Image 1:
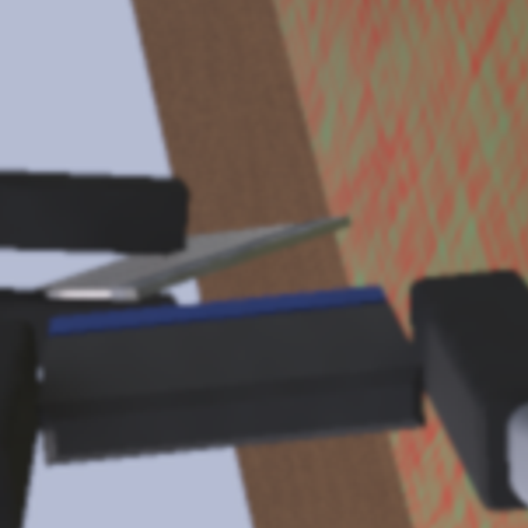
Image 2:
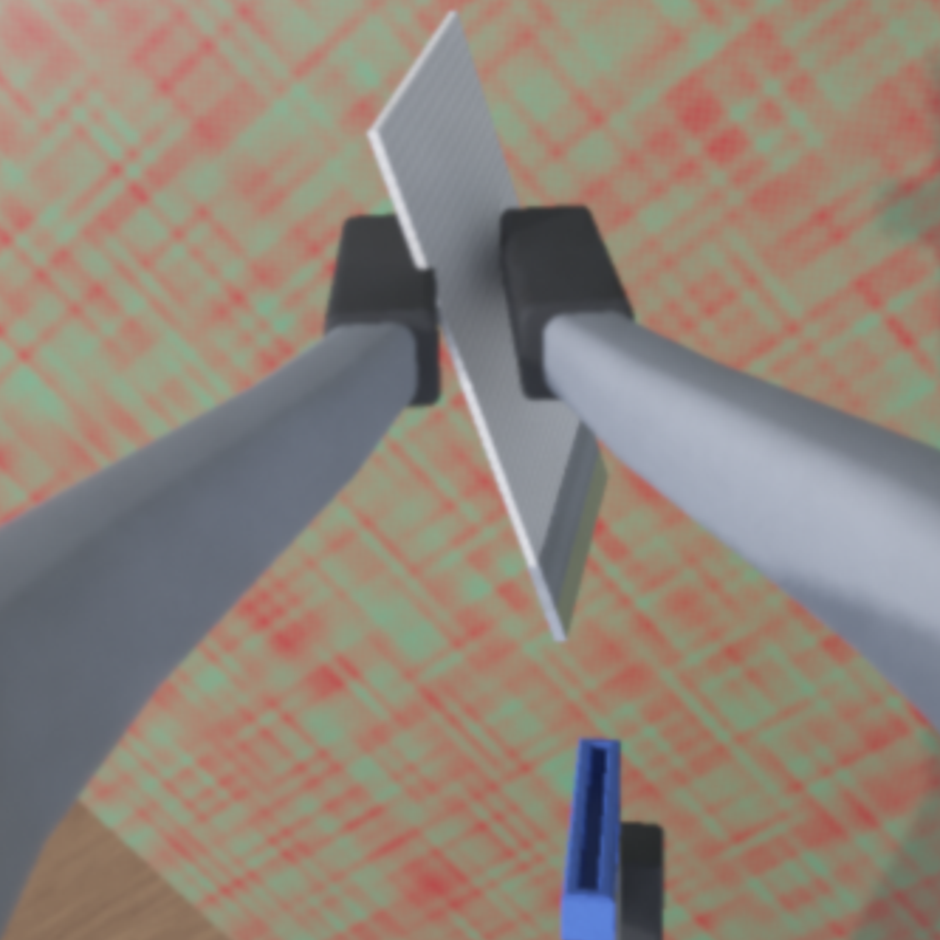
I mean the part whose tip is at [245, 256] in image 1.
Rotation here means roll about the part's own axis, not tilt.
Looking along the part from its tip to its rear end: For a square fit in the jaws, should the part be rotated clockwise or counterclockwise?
Clockwise
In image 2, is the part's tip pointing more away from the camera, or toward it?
Away
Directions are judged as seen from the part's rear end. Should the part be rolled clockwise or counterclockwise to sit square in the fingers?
Counterclockwise
